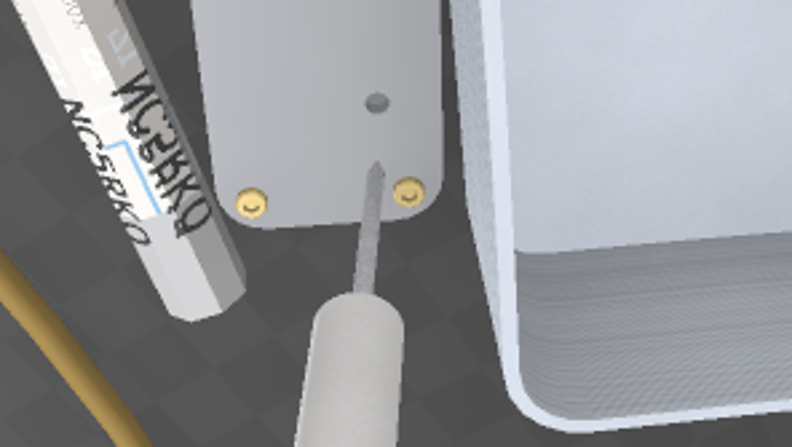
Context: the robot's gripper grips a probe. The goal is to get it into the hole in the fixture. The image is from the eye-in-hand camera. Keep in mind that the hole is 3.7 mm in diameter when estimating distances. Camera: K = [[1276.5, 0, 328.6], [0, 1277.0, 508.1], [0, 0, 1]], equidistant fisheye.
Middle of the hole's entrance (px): [377, 103]
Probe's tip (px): [377, 161]
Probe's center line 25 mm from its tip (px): [366, 256]
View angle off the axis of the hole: 27°
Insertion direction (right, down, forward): [-0.03, -0.71, 0.71]
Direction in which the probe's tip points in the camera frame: [0.08, -0.71, 0.70]
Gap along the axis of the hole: 13.4 mm
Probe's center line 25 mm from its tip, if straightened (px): [389, 256]
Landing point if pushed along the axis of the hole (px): [372, 119]
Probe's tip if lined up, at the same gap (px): [383, 145]
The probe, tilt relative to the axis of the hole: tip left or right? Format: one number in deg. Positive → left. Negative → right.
-7
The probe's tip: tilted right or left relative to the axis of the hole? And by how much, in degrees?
7° right
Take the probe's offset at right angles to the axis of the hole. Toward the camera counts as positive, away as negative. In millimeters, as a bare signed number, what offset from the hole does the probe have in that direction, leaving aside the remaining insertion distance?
-2.6
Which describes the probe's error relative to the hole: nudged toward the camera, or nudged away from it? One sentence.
It's nudged away from the camera.
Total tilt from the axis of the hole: 7°
